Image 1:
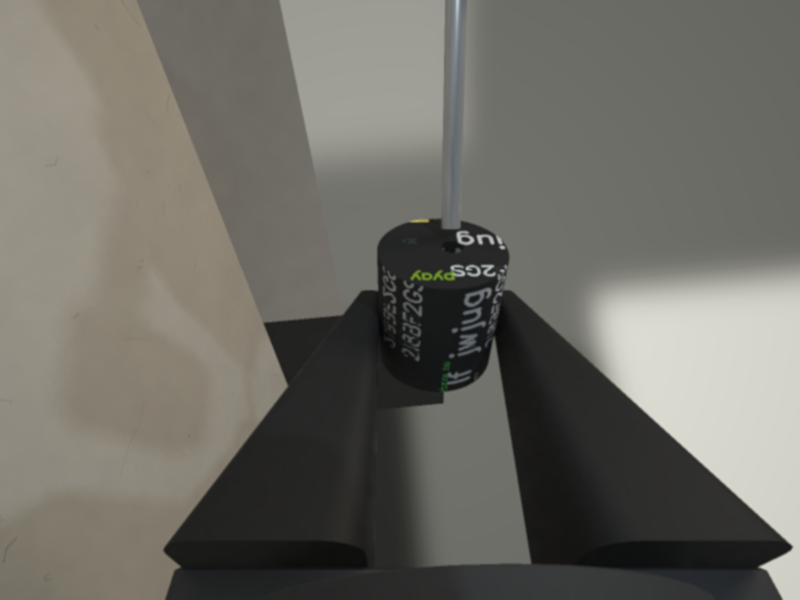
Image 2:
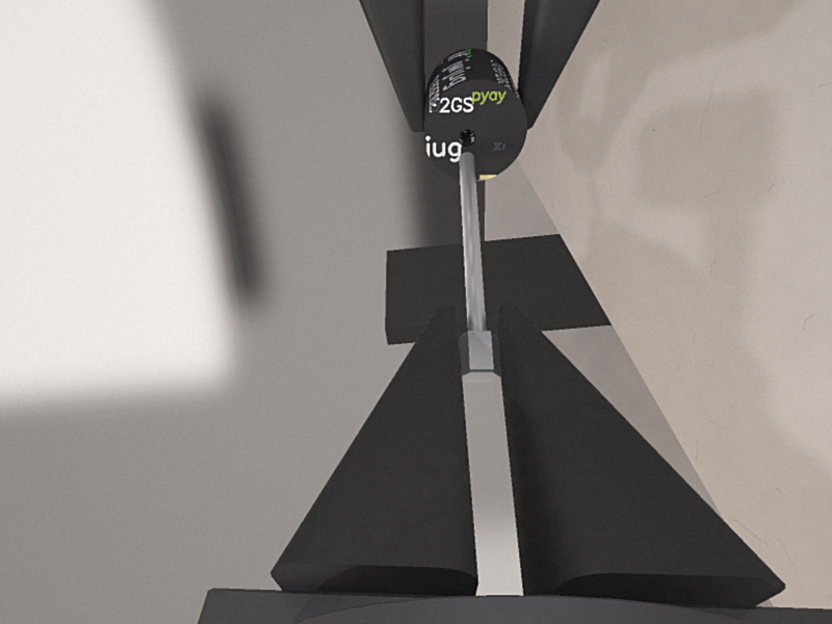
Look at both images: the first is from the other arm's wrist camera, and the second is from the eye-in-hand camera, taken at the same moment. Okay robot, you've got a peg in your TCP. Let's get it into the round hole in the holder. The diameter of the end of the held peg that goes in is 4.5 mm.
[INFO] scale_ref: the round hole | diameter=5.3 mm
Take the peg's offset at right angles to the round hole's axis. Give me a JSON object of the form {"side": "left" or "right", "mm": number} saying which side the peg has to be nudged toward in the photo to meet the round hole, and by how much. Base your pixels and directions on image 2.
{"side": "right", "mm": 0.8}

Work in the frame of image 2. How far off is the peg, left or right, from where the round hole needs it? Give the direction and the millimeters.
0.8 mm left

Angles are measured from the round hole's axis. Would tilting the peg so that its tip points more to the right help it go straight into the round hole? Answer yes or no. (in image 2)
no

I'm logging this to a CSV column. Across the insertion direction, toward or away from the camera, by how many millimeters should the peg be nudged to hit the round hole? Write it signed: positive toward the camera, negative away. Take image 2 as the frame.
5.0

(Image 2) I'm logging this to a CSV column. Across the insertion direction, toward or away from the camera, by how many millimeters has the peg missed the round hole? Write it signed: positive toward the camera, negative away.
-5.0

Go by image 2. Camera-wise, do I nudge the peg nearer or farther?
nearer

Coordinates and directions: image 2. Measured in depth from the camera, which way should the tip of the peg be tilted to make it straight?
Away from the camera

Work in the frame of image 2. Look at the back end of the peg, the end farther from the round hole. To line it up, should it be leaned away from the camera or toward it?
Toward it
